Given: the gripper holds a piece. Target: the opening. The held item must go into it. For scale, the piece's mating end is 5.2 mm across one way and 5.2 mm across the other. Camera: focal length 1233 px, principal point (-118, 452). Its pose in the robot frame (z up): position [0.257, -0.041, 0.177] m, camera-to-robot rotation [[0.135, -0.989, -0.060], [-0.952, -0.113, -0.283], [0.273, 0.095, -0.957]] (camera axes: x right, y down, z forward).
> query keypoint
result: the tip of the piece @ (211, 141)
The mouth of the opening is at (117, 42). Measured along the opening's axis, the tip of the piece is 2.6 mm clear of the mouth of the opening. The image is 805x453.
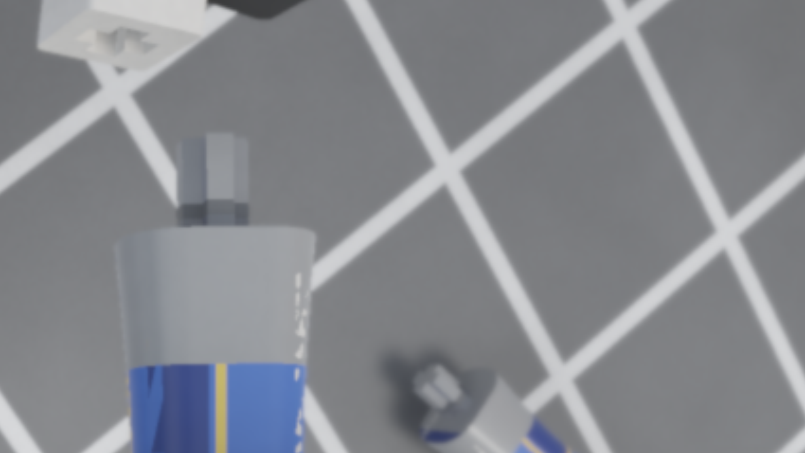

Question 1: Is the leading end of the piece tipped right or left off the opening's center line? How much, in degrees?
left, 7°
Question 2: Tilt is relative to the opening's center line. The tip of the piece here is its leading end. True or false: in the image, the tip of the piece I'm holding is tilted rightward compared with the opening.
False
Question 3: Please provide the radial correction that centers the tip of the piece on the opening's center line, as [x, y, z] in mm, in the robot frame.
[0.7, 13.3, 8.6]
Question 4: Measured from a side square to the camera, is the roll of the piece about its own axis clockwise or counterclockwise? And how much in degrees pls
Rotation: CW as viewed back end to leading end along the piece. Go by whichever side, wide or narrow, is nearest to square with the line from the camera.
clockwise, 15°
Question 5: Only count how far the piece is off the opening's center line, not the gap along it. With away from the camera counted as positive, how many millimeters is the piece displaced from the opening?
13.8 mm
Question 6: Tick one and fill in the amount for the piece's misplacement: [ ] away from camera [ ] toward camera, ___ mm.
Away from camera, 13.8 mm
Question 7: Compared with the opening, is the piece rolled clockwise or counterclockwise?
counterclockwise
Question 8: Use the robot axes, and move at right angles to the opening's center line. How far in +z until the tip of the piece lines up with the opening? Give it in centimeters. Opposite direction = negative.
+0.86
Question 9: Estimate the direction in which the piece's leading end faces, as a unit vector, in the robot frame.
[0.99, 0.11, -0.12]
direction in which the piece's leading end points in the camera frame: [0.00, -1.00, 0.03]
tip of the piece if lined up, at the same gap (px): (113, 78)
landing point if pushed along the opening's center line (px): (214, 108)
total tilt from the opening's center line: 7°
